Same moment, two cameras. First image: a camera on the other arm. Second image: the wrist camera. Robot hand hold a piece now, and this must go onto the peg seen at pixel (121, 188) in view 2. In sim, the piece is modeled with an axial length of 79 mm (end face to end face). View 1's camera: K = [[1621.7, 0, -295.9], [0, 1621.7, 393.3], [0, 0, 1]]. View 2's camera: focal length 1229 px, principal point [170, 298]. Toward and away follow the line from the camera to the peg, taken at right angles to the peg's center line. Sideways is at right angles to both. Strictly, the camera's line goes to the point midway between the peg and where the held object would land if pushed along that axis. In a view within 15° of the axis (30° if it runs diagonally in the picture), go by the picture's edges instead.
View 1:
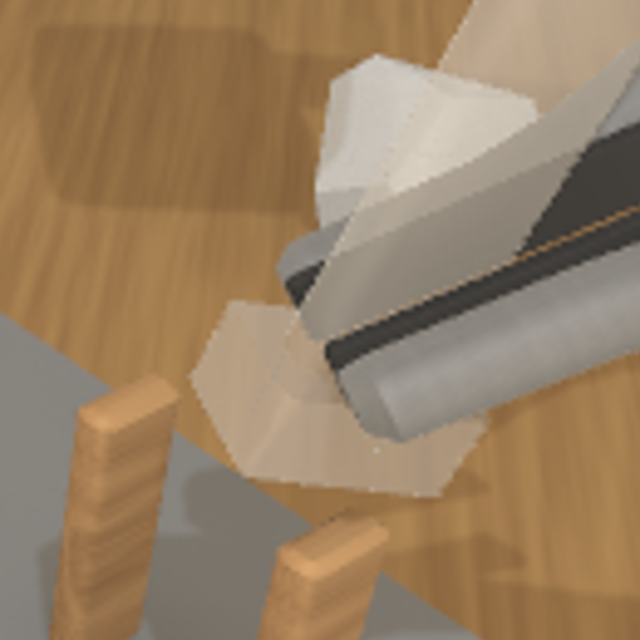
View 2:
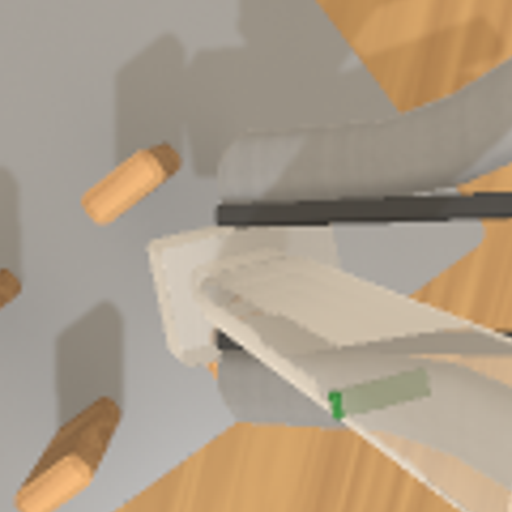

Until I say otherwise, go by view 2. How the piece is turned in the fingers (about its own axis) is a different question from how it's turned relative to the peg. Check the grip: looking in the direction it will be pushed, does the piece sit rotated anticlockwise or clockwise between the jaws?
It sits rotated anticlockwise between the jaws.
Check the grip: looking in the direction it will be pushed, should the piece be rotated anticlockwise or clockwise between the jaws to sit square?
It should be rotated clockwise between the jaws.
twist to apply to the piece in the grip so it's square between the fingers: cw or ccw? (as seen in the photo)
cw
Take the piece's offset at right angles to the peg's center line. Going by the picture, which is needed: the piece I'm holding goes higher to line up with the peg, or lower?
higher
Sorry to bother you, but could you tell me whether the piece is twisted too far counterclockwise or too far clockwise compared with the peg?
Clockwise
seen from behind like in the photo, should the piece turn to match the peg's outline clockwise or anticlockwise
anticlockwise
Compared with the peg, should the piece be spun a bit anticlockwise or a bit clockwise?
anticlockwise
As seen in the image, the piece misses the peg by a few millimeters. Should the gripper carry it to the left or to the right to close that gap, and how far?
To the left, 13.4 mm
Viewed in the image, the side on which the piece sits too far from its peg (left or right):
Right
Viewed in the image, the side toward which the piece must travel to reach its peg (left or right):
Left
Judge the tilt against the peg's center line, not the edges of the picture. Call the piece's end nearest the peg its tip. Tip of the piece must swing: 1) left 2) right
2
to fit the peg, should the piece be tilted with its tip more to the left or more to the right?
right
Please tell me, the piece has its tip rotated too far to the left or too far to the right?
Too far to the left.
